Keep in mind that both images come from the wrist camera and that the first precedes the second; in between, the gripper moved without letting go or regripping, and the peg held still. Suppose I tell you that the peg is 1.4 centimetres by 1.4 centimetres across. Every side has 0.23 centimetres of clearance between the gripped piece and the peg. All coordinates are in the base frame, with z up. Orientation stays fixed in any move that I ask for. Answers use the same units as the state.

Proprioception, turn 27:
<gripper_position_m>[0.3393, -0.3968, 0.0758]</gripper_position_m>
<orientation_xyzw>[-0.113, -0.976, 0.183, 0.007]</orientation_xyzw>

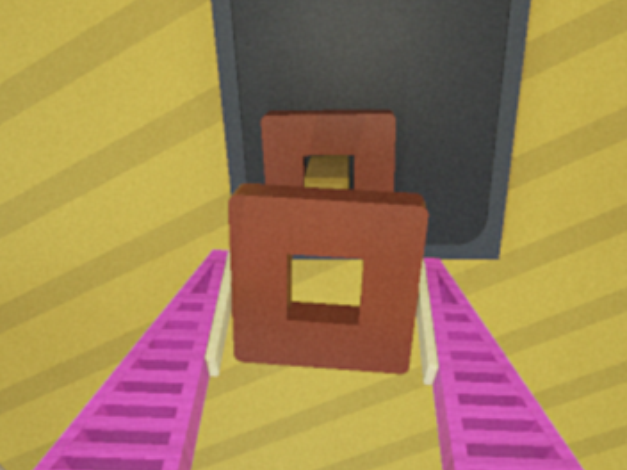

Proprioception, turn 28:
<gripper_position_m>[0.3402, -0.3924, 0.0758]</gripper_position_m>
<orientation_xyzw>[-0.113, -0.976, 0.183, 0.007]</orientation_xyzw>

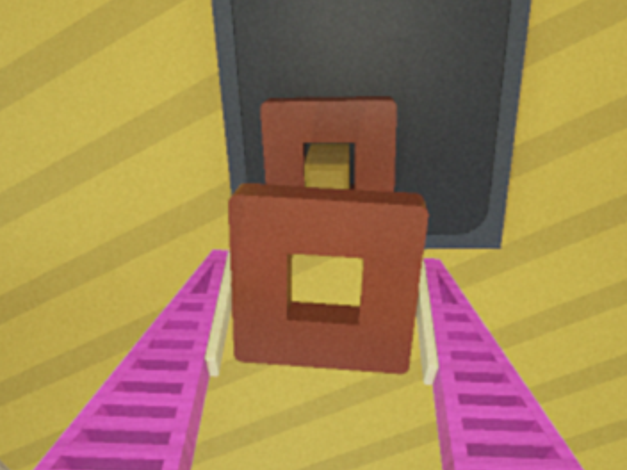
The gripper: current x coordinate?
0.3402
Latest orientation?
[-0.113, -0.976, 0.183, 0.007]
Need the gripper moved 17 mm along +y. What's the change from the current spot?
[0.0000, 0.0170, 0.0000]
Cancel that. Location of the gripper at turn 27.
[0.3393, -0.3968, 0.0758]
